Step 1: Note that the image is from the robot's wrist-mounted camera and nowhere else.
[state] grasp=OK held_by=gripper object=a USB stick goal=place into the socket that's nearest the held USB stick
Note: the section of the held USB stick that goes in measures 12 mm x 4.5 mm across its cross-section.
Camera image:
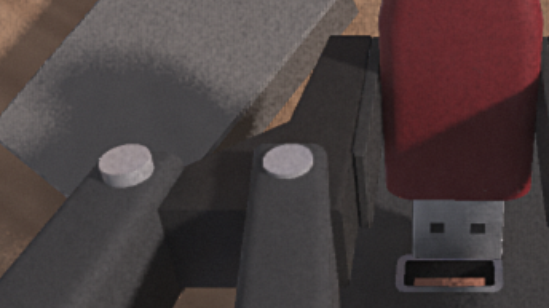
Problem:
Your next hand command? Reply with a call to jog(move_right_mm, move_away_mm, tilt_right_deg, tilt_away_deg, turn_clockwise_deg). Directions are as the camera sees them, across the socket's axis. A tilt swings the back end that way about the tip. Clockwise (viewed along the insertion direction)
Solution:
jog(-1.1, -1.8, -1, 0, 0)

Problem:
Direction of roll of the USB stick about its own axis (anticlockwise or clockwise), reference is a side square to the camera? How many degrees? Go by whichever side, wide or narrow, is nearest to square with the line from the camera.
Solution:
1 deg anticlockwise

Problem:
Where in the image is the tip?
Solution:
x=457, y=248

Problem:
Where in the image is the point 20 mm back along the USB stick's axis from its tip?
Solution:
x=459, y=129

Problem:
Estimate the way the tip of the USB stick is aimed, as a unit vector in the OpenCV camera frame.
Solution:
[-0.01, 0.84, 0.55]

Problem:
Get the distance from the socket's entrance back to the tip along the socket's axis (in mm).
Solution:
3

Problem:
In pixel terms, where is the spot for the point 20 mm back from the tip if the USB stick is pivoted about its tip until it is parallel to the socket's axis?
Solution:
x=456, y=129

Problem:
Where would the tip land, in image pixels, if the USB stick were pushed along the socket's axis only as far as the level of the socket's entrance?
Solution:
x=457, y=263
